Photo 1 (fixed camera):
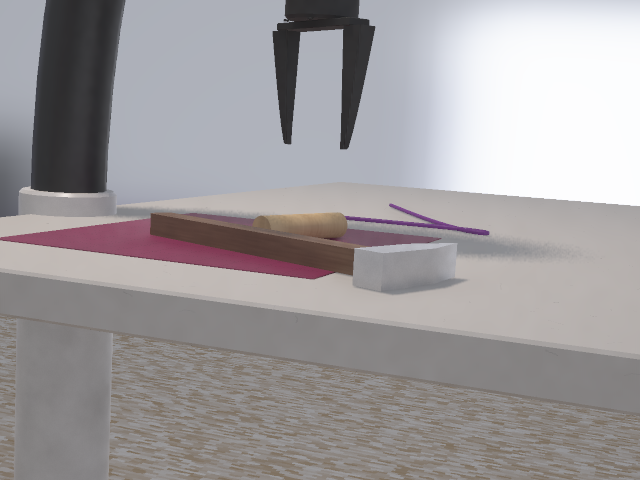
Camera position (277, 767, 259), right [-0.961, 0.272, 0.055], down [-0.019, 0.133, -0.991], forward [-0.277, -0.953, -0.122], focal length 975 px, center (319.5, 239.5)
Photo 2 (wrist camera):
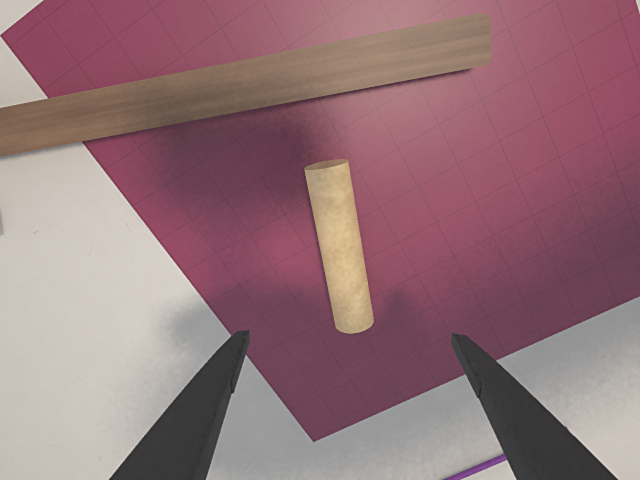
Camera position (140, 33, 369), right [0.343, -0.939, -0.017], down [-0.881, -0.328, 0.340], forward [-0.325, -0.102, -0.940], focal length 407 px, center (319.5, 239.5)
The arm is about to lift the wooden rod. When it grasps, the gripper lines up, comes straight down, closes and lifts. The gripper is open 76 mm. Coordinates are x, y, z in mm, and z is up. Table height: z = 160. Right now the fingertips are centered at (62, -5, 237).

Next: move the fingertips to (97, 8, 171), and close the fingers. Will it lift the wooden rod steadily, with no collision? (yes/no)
yes
